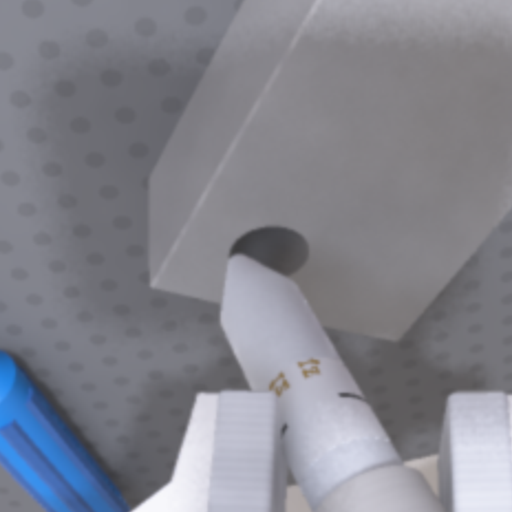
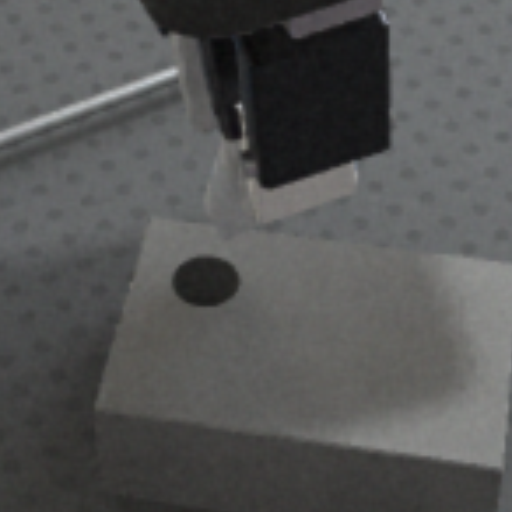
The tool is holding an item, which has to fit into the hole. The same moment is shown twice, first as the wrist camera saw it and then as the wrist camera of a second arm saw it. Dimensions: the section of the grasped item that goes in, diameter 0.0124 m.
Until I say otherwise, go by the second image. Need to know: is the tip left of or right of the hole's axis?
Right
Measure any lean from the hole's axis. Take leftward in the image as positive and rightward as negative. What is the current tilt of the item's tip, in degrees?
11°
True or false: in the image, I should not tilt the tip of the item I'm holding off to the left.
True
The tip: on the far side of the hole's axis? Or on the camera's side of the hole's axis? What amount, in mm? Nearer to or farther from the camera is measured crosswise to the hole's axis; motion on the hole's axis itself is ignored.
Far side, 7 mm
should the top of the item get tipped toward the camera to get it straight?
no
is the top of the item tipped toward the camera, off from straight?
yes
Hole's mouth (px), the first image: [269, 254]
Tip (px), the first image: [237, 262]
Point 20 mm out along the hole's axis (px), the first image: [283, 353]
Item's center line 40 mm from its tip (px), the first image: [340, 456]
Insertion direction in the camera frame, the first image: [-0.18, -0.63, 0.76]
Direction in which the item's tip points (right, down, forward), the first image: [-0.41, -0.49, 0.77]
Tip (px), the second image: [225, 233]
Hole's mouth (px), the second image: [205, 281]
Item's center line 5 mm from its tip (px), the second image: [230, 219]
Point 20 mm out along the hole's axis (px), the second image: [202, 211]
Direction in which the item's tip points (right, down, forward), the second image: [-0.12, 0.59, 0.80]
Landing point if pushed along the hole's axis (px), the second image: [226, 254]
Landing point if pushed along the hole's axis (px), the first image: [234, 232]
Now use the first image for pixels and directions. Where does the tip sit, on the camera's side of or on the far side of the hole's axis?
Camera's side
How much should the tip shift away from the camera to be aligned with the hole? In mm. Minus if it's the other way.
6
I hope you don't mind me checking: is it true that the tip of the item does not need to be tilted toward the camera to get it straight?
No
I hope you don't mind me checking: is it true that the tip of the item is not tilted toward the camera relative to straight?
Yes
